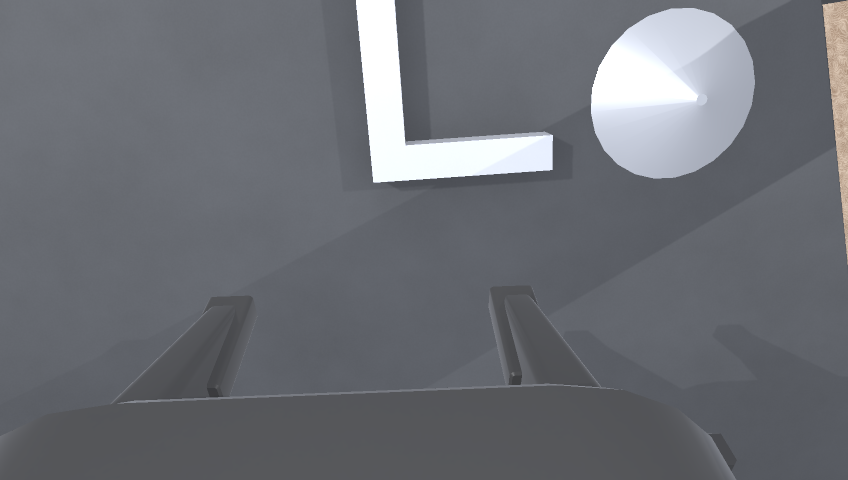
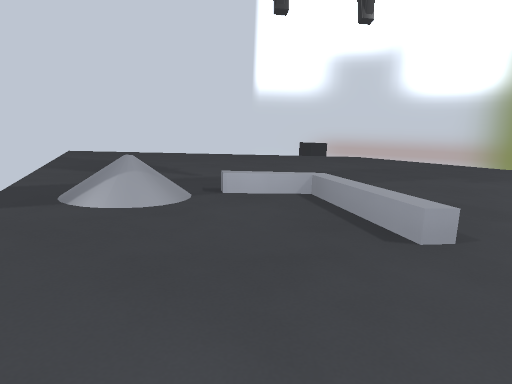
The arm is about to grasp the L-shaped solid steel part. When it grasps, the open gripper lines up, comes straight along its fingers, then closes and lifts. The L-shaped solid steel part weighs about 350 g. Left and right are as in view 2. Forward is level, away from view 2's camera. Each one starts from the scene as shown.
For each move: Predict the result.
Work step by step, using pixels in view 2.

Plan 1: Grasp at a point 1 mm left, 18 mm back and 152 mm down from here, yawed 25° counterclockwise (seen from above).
Open fingertips: [285, 223] and [338, 215]
Their height above the table: -20 mm
Way in: a finger hits the L-shaped solid steel part at [276, 173].
Answer: A finger hits the L-shaped solid steel part on the way in.

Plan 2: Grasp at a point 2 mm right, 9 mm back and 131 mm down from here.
Open fingertips: [282, 189] and [351, 190]
Their height above the table: 1 mm
Way in: a finger hits the L-shaped solid steel part at [282, 172].
Answer: A finger hits the L-shaped solid steel part on the way in.

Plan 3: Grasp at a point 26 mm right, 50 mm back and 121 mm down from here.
Open fingertips: [324, 185] and [405, 186]
Their height above the table: 11 mm
Way in: clear.
The fingers overlap it by 4 mm from their tips.
Width at the pads: 15 mm
Once gripped, the pads press on it head-on.
Weight: about 350 g
Center of mass: [321, 190]
The pads can hold that.
Answer: It's held firmly, and lifts cleanly.
